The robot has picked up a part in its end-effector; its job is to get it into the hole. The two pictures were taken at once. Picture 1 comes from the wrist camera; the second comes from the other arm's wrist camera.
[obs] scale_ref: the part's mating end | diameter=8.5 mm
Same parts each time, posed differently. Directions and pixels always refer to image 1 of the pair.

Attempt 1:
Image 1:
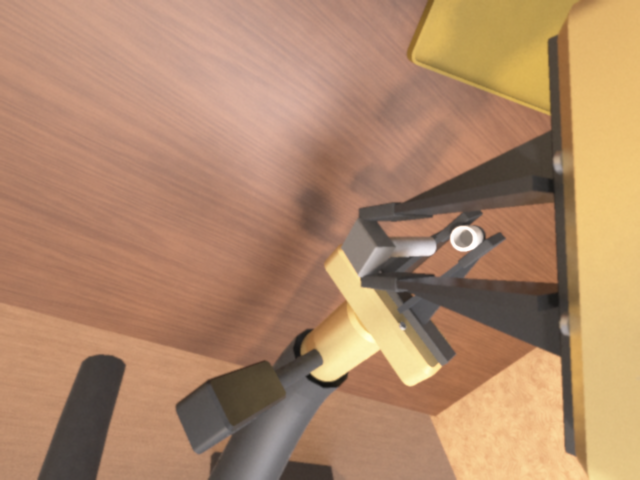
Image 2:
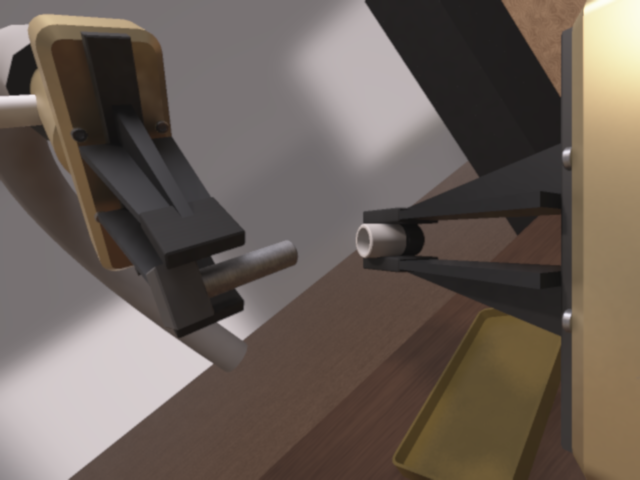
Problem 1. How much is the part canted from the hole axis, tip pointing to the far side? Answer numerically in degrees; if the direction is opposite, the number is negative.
-19.8
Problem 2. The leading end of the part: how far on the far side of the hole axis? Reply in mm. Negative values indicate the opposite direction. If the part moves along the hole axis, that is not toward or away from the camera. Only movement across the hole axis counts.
6.9
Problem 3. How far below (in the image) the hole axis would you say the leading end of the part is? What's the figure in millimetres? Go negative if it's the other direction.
0.6
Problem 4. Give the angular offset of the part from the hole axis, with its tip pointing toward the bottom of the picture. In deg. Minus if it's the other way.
6.0
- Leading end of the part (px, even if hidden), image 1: (429, 245)
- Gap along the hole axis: 29.1 mm

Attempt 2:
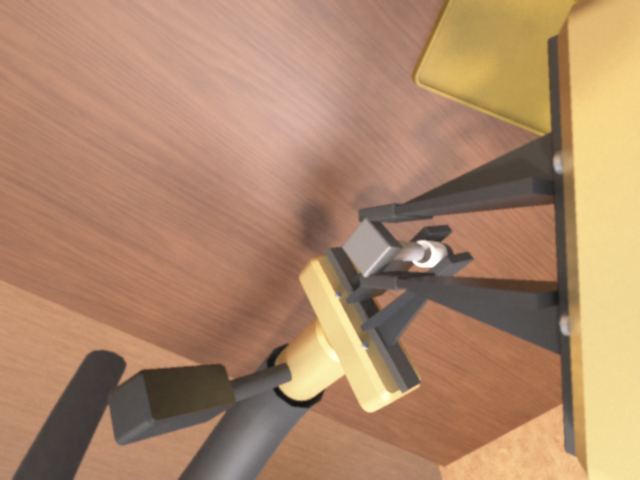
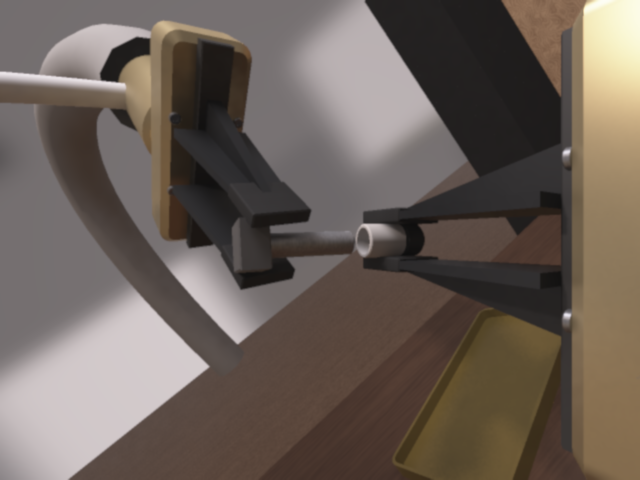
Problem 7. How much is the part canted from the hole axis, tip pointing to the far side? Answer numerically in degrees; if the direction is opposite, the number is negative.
-0.1
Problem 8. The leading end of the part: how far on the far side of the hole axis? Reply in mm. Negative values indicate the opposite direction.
0.2
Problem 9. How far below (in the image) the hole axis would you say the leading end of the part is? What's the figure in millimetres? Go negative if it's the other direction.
-0.4
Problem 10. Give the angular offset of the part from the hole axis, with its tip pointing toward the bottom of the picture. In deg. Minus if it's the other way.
0.2
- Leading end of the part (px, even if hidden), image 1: (416, 251)
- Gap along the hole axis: 4.8 mm

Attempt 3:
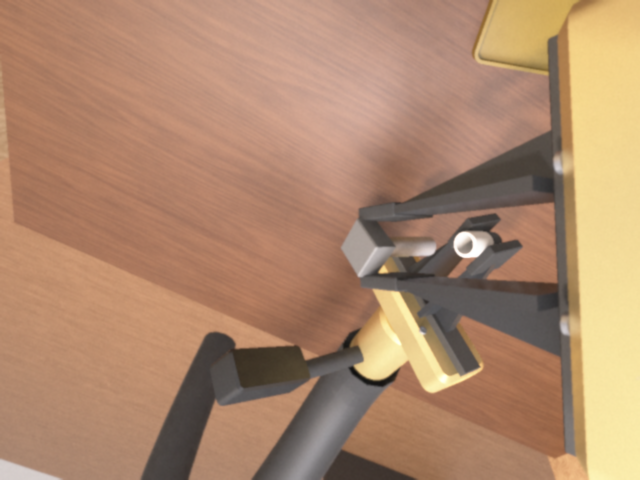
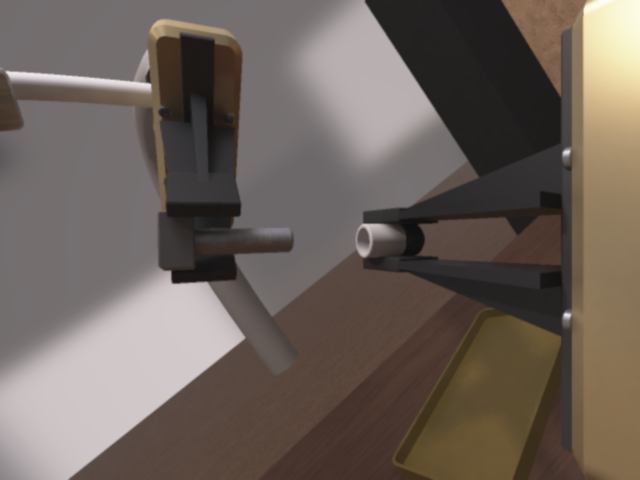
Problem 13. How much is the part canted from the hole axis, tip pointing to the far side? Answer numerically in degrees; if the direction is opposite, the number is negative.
0.8
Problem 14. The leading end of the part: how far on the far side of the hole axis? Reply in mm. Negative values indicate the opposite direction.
-1.8
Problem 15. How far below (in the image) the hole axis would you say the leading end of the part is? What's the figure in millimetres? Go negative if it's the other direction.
0.1
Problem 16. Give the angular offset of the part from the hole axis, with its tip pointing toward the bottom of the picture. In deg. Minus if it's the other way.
0.3
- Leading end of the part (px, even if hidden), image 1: (429, 245)
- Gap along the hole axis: 27.1 mm

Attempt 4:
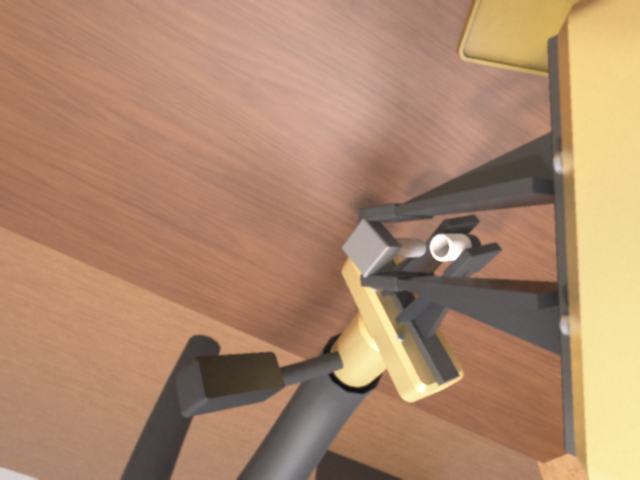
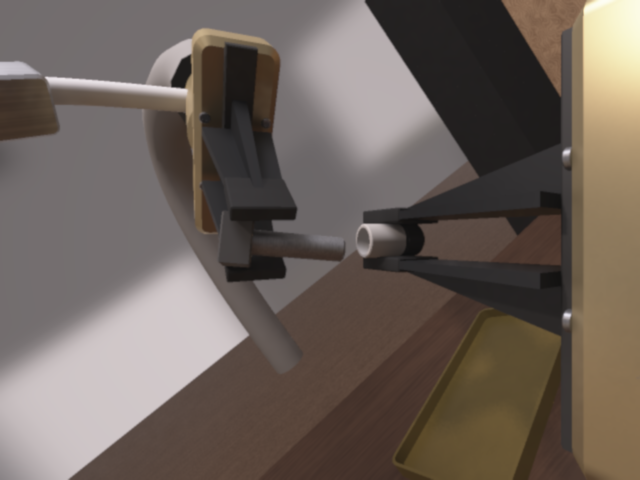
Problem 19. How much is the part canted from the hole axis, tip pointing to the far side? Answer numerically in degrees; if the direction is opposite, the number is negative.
12.4
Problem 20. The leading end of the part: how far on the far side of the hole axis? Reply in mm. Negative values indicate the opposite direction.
4.5
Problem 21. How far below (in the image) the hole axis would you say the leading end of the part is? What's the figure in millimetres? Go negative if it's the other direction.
-0.2
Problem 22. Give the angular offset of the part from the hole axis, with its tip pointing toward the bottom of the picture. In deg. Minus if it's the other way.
0.8
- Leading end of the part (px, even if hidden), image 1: (418, 247)
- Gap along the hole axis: 9.8 mm

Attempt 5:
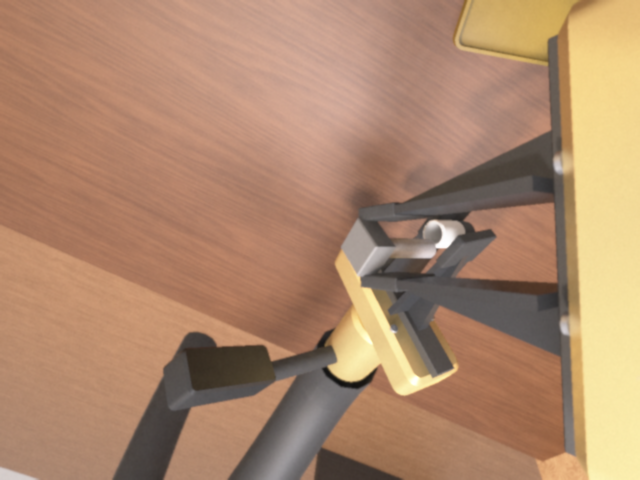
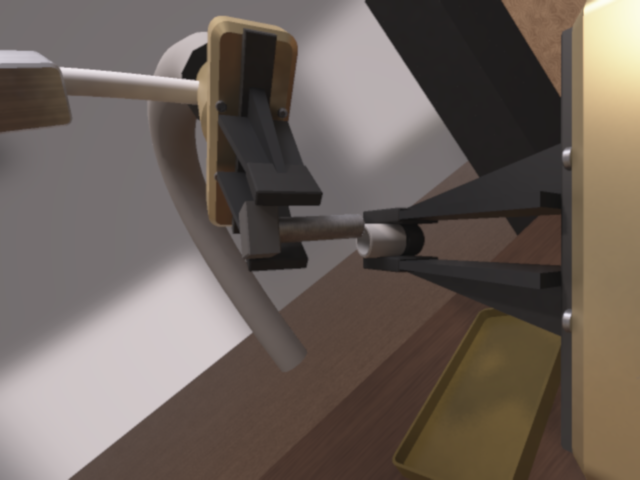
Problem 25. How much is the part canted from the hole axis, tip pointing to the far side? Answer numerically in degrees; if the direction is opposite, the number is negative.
-0.2
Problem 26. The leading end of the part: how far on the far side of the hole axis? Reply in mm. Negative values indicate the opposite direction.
-0.3
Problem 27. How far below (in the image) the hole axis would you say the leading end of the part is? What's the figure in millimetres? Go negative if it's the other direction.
6.6
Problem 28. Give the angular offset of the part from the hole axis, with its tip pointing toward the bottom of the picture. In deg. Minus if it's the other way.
2.1
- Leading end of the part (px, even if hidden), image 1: (429, 248)
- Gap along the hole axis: 2.8 mm

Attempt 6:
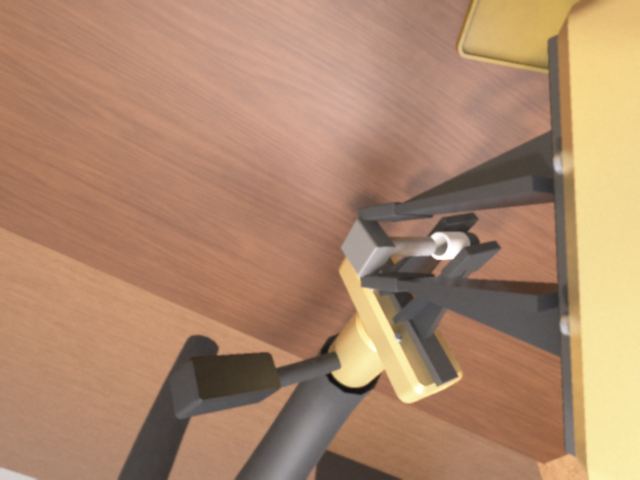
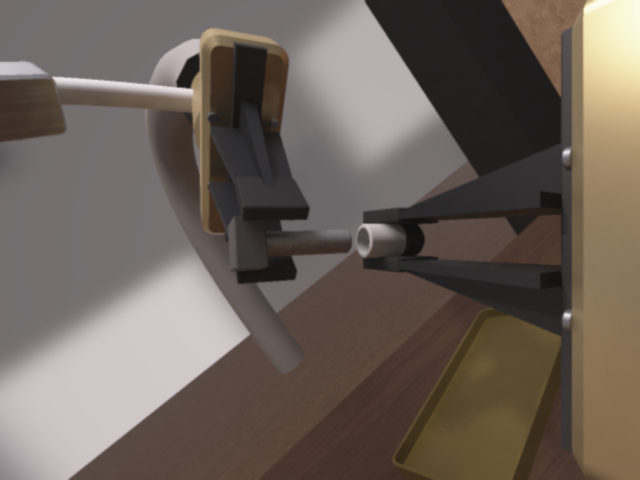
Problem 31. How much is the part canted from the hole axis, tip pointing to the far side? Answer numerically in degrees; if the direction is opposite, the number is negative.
0.0
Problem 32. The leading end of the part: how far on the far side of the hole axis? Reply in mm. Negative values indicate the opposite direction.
0.0
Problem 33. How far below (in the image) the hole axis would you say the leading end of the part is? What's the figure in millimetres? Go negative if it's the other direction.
0.0
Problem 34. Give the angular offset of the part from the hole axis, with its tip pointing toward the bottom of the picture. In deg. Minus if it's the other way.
0.0
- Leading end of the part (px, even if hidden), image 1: (429, 245)
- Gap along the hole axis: 6.1 mm
